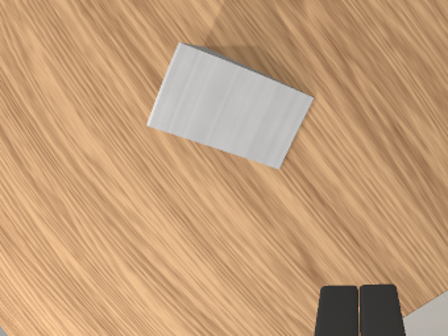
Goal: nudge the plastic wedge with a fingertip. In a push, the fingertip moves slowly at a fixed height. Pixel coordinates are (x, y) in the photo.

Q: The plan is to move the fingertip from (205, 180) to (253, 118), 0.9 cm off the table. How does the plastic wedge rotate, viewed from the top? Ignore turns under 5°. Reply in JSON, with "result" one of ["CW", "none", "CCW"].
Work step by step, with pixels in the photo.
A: In the photo, it goes mostly up.
The center of mass is at (218, 100).
The push's line passes right of the center of mass.
Pushing up, right of the center of mass, turns it counterclockwise.
Answer: {"result": "CCW"}
